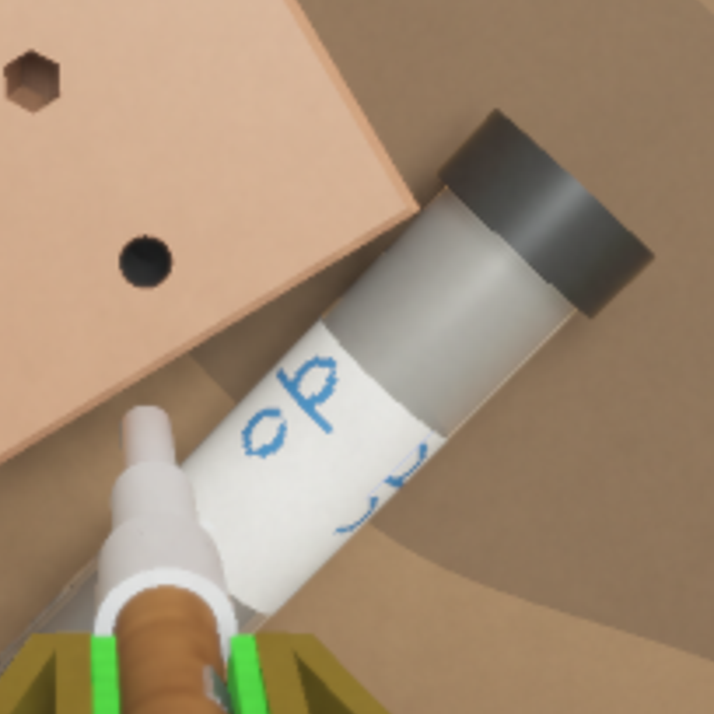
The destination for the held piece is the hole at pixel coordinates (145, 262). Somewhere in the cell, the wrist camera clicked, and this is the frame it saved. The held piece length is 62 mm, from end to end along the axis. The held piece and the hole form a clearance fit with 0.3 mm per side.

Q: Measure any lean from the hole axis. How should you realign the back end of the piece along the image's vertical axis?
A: Tilt it up

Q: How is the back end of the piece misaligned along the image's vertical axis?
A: Tilted down

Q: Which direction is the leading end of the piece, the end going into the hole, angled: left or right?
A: left

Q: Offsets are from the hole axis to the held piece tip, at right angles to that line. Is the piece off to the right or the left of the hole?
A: It's off to the right.

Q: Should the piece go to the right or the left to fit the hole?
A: It should go to the left.

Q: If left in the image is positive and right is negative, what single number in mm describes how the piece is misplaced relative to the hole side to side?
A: -0.9 mm

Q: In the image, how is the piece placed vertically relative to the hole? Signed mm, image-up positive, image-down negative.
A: -11.6 mm

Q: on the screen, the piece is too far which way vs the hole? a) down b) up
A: a

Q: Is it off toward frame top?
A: No
